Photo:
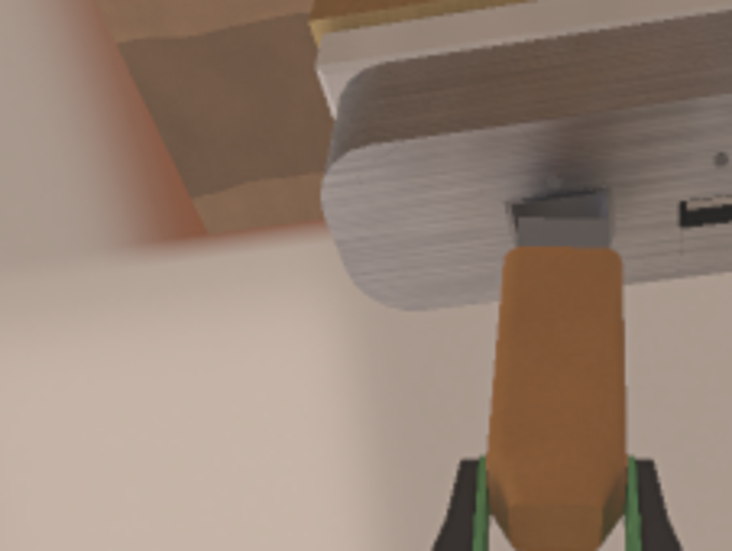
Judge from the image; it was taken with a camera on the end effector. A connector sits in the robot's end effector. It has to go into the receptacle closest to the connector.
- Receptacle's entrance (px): [563, 230]
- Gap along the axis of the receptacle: 3.4 mm
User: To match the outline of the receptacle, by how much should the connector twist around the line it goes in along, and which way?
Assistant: Anticlockwise, 8°.
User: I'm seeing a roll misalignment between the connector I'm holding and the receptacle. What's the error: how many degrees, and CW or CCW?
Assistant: 8° CW
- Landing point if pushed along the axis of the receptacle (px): [563, 232]
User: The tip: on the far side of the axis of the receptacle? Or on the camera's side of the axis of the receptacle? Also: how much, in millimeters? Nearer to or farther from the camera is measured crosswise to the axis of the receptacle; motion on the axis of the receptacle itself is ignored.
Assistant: Far side, 0.3 mm
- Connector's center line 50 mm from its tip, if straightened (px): [576, 526]
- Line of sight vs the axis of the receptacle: 37 degrees
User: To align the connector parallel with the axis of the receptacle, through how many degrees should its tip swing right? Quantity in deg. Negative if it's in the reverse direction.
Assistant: -3
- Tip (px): [564, 247]
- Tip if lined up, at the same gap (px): [563, 245]
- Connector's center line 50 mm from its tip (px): [555, 527]
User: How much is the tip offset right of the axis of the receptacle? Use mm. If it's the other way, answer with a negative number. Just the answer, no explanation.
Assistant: 0.0
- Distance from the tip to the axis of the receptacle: 0.3 mm
